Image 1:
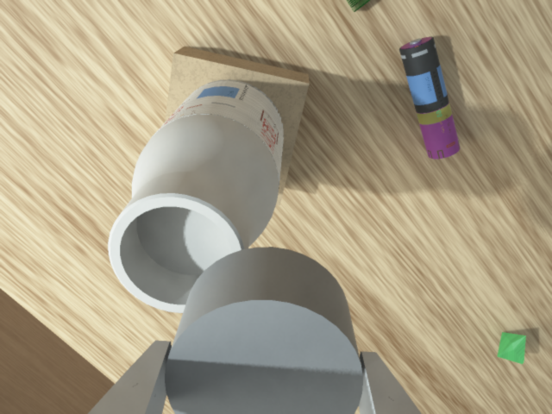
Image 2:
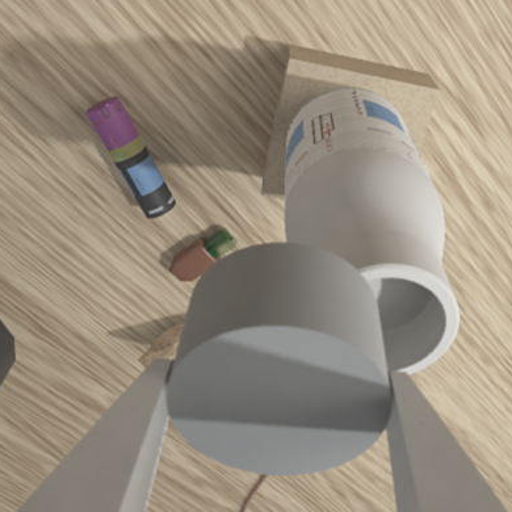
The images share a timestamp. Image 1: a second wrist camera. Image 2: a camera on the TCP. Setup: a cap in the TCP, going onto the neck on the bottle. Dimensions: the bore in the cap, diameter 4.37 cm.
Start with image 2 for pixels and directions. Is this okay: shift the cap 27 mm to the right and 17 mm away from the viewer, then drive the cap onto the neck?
No. Swing the cap's back end 3 degrees toward the viewer, pivoting on its leading end. Then make that move, and slide it straight on.
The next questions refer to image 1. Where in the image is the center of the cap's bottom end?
(267, 320)
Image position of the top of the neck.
(176, 257)
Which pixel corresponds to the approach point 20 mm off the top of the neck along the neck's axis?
(159, 295)
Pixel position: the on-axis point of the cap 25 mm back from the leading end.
(264, 377)
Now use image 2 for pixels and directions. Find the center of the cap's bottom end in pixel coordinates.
(283, 318)
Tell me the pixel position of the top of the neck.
(384, 327)
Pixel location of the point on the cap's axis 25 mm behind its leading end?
(279, 398)
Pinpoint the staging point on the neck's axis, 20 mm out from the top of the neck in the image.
(395, 379)
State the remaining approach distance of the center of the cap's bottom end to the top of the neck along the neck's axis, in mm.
12 mm
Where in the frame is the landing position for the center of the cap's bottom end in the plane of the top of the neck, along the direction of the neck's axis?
(284, 289)
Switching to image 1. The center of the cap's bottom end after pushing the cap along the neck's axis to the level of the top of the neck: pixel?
(269, 296)
